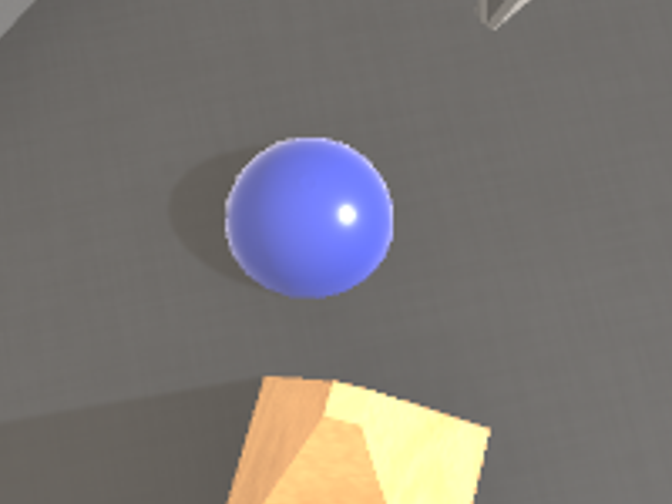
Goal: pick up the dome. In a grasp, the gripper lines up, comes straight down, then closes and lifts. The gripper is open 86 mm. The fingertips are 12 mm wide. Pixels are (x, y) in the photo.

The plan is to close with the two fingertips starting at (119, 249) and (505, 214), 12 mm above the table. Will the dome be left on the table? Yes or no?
Yes
